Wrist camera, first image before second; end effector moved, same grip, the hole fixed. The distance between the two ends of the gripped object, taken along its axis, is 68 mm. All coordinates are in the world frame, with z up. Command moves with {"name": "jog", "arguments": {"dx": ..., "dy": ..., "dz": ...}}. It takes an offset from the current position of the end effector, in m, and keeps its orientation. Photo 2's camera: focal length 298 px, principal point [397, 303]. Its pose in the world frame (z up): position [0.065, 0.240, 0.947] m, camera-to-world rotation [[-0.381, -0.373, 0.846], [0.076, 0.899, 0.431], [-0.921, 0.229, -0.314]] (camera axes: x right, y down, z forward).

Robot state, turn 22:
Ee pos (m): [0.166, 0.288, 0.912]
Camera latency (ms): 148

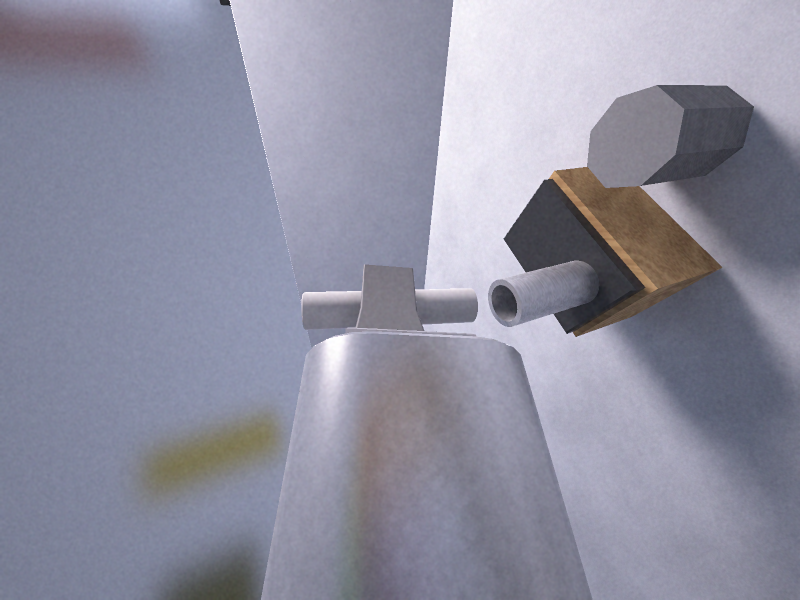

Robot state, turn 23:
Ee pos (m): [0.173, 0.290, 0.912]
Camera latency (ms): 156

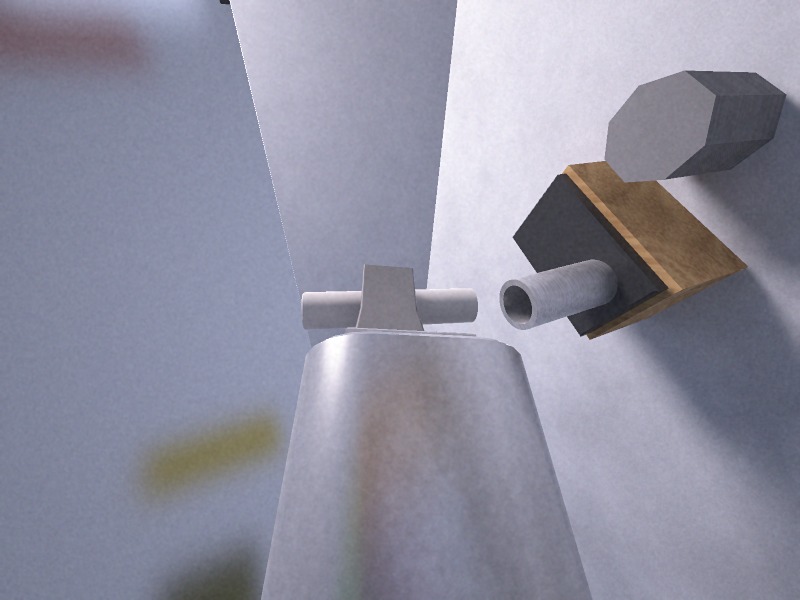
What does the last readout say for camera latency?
156 ms

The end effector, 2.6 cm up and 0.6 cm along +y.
{"name": "jog", "arguments": {"dx": 0.000, "dy": 0.006, "dz": 0.026}}

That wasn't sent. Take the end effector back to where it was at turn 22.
{"name": "jog", "arguments": {"dx": -0.007, "dy": -0.002, "dz": 0.000}}
